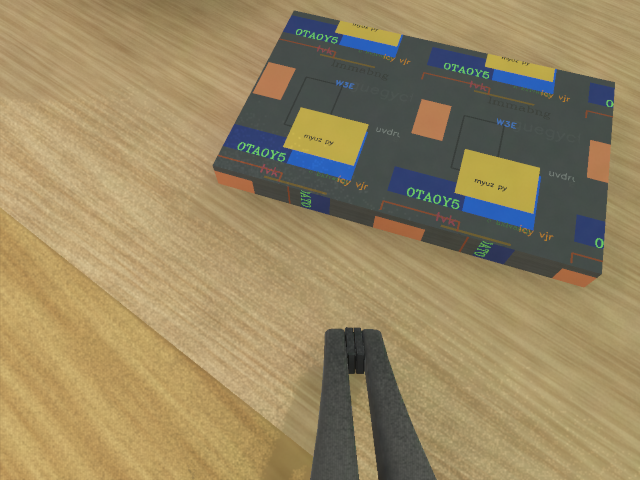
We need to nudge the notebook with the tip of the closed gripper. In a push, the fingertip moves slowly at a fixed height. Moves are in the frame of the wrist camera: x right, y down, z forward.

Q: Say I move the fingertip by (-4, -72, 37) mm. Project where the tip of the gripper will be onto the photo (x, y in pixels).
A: (335, 142)

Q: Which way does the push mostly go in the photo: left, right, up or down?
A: up

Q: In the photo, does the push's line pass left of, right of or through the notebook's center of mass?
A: Left of it

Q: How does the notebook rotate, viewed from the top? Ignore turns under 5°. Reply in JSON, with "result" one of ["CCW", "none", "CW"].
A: {"result": "CW"}
